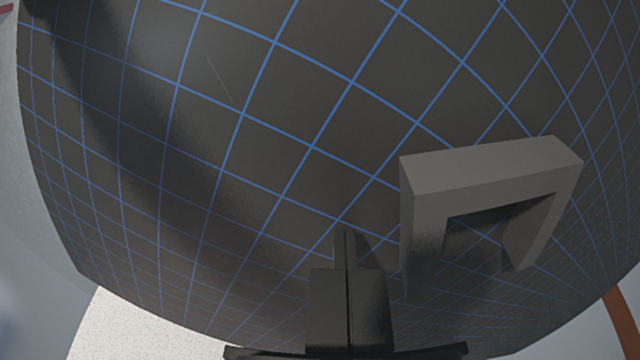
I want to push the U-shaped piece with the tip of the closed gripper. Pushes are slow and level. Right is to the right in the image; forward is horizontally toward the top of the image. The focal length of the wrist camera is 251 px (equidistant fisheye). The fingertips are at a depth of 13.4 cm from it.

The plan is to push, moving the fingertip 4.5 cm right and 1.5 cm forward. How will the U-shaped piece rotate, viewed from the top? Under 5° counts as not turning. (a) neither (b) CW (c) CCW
a
